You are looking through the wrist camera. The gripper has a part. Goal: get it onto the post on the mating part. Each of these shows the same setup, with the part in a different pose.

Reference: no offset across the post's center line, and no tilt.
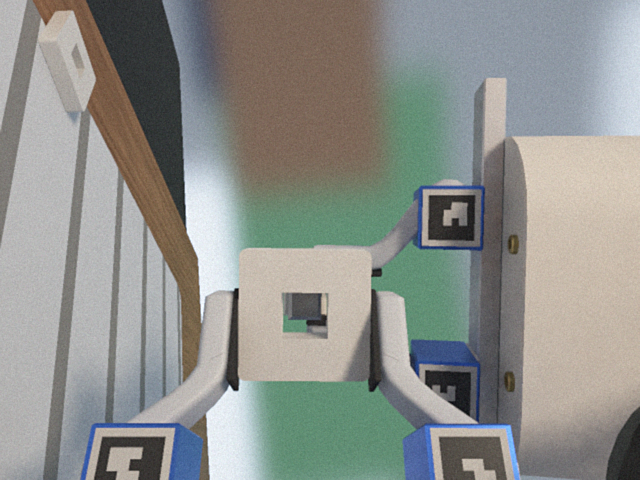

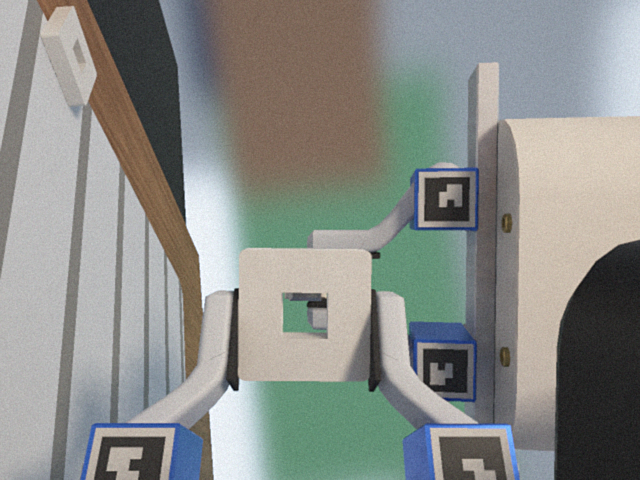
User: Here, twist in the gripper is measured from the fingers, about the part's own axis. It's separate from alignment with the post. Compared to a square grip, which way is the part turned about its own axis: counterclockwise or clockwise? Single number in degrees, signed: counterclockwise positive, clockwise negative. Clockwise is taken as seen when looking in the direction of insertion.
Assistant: 0.0
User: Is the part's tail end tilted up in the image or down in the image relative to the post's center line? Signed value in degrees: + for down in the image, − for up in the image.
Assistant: 0.0

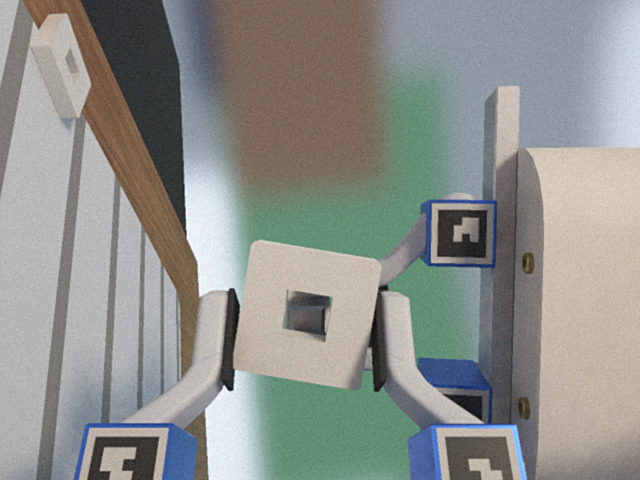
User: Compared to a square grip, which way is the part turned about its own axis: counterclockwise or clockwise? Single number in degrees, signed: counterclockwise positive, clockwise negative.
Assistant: -8.7
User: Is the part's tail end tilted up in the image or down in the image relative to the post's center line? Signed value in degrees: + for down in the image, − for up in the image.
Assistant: 0.0

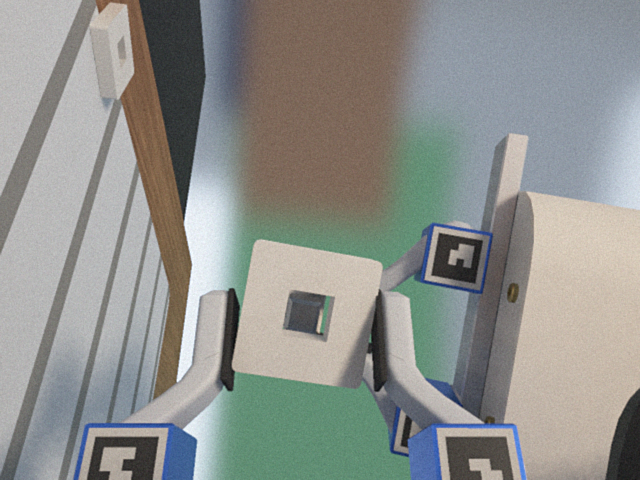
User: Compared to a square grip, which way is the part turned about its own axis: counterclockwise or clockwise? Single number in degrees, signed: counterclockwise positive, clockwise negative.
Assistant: -9.7
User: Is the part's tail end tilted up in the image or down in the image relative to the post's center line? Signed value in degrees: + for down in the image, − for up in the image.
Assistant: 3.1

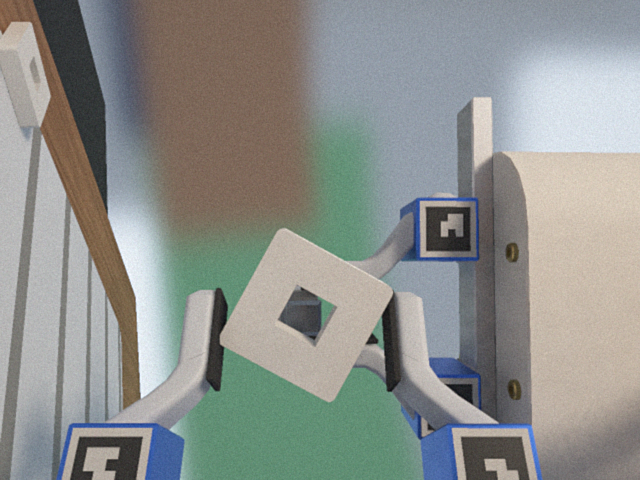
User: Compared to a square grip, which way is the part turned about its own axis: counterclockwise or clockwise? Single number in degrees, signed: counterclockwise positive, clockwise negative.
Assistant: -28.2
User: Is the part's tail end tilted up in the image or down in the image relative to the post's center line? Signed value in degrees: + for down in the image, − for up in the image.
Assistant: 5.1

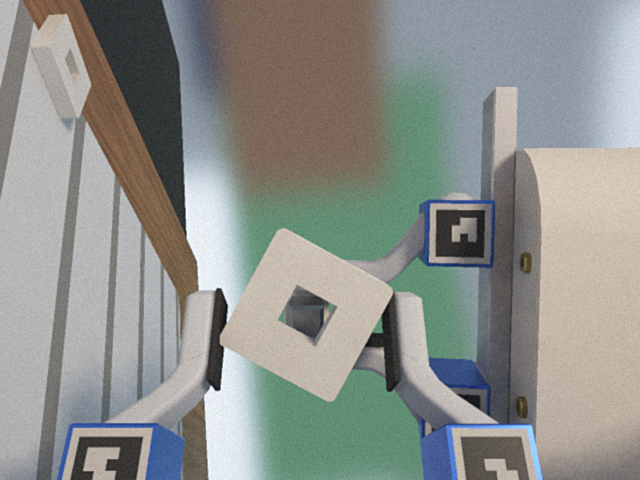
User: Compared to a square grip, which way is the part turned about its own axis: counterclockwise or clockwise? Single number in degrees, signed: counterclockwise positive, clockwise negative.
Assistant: -27.9
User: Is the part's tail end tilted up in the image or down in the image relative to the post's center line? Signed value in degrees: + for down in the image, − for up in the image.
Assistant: 0.0

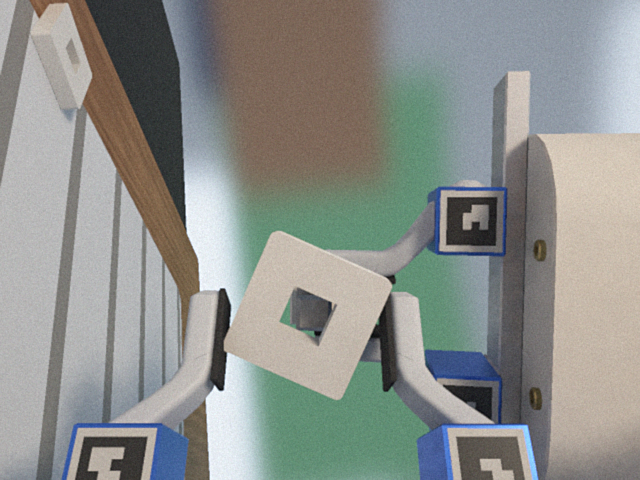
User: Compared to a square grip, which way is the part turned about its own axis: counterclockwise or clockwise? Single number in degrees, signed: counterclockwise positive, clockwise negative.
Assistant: -23.2
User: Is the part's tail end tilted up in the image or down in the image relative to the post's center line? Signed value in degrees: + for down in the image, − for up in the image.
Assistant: 0.8

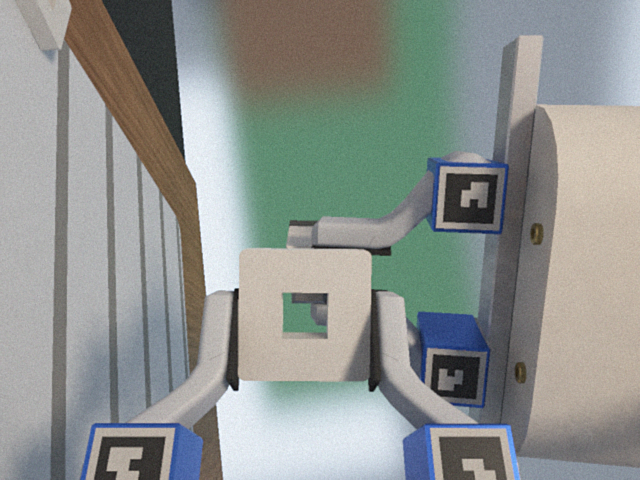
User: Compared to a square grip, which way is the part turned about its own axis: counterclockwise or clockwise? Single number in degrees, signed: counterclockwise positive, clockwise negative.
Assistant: 0.0
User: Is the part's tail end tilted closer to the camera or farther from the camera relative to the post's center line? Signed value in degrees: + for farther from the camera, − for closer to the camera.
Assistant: -10.6
